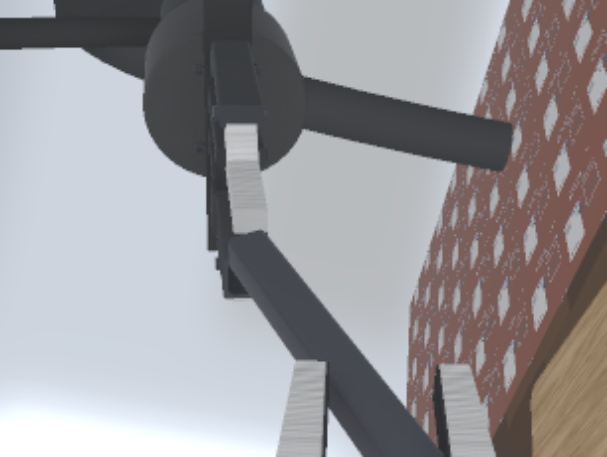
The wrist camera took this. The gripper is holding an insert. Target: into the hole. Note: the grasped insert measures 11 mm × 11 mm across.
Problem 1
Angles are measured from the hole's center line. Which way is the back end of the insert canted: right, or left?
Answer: It's canted right.
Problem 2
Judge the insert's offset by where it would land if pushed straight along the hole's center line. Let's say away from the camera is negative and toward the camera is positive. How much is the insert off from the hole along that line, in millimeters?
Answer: +11.4 mm
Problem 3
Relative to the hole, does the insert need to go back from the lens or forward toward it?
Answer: Back from the lens, 11.4 mm.
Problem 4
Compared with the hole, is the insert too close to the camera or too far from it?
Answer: Too close
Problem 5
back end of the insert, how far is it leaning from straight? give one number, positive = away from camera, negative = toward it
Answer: +3°
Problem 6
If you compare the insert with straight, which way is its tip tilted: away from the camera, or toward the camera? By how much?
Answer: Toward the camera, 3 degrees
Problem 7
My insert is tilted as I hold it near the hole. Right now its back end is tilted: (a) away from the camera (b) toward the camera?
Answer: a
